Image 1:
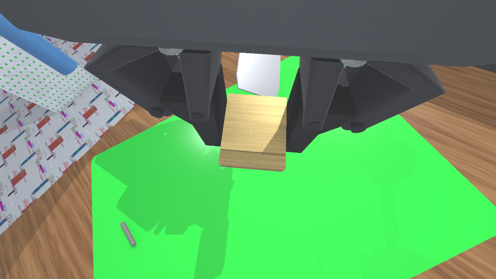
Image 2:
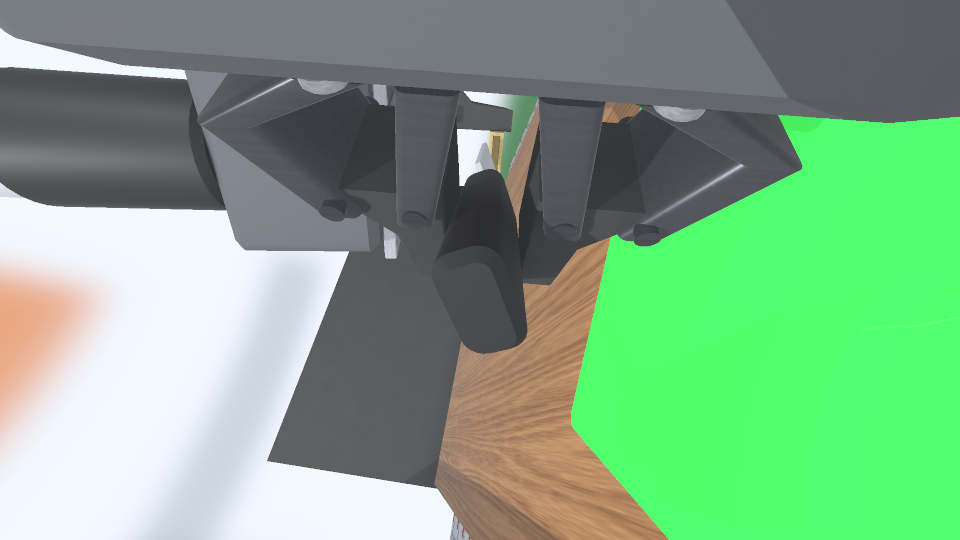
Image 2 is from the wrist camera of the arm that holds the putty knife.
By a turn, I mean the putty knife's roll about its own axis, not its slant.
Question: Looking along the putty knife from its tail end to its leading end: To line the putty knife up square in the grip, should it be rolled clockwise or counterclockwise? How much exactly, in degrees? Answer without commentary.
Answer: clockwise, 23.4 degrees
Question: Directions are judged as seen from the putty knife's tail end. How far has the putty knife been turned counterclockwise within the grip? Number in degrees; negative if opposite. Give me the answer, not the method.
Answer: 23.4
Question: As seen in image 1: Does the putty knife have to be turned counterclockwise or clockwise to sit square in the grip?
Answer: counterclockwise
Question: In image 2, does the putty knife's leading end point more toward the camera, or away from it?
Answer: away
